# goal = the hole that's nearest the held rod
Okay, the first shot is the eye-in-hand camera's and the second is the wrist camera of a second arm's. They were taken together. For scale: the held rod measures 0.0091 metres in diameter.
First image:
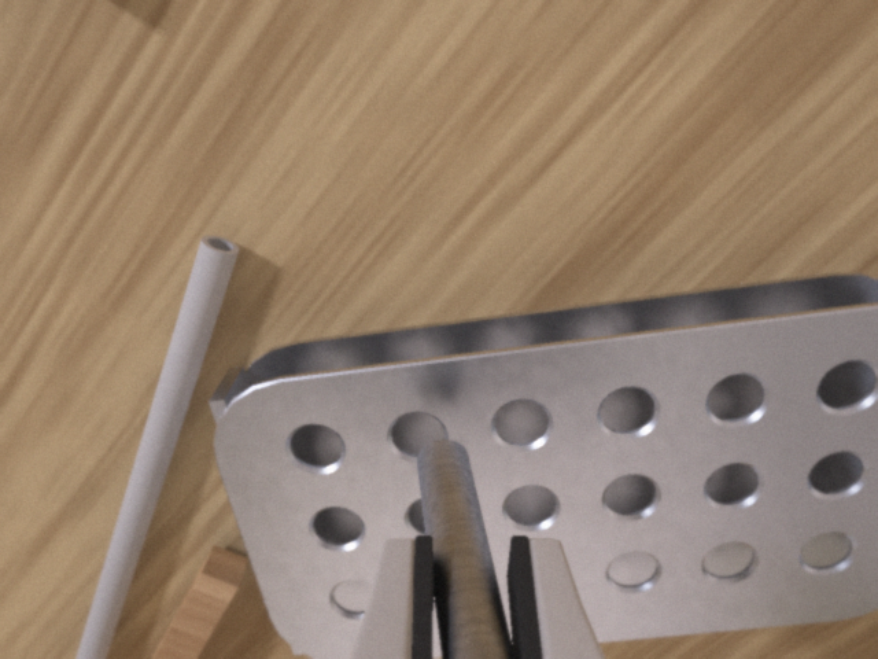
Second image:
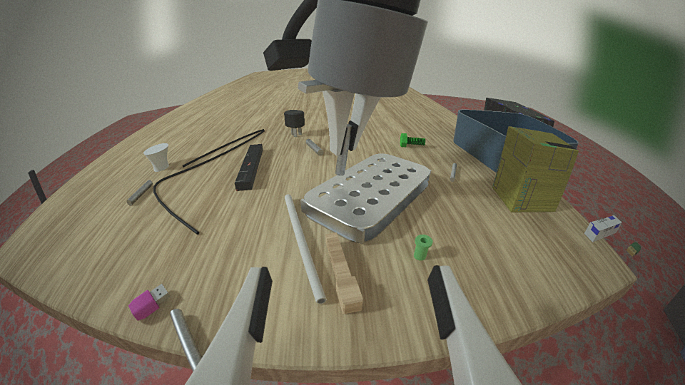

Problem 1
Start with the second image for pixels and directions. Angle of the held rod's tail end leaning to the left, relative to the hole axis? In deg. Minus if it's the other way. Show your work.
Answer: Tip at (339, 173)
30 mm back along its center line: (344, 144)
If it were straight, that would be at (339, 144)
The difference has a component of 4.5 px to the right
At about 1.1 px/mm, that's 4.5 / 1.1 = 4.1 mm
Its tail end leans asin(4.1 / 30) = 8° that way, so its tip points to the left
Answer: -8
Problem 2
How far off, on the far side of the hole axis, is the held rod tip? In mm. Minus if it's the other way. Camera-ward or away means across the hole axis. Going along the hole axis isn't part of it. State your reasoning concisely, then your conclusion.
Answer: The second image: tip at (339, 173), hole at (338, 186)
The first image: tip at (442, 460), hole at (417, 437)
Let g be the gap along the axis, d the offset away from the second image's camera, and s the offset to the right in the second image
s ≈ 1.7 mm
In the second image it looks 12.0 mm out along the axis: 0.86 g + 0.51 d = 12.0
In the first image it looks 3.6 mm out along the axis: 0.57 g - 0.65 d + 0.5 s = 3.6
Solving: g = 10.8 mm, d = 5.3 mm
Answer: 5.3
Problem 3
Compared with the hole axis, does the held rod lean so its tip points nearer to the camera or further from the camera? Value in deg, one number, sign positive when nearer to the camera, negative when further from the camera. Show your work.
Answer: If it were straight, the held rod would be seen about 62° from end-on
It's seen about 64° from end-on
Its tail end leans 64 - 62 = 2° further from the camera, so its tip points nearer to the camera
Answer: 2
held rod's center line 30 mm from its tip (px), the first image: (468, 604)
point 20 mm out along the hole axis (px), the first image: (412, 507)
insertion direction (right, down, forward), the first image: [0.01, -0.43, 0.90]
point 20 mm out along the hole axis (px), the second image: (337, 167)
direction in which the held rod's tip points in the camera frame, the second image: [-0.13, 0.86, 0.49]
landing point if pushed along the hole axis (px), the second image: (339, 183)
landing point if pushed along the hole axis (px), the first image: (443, 425)
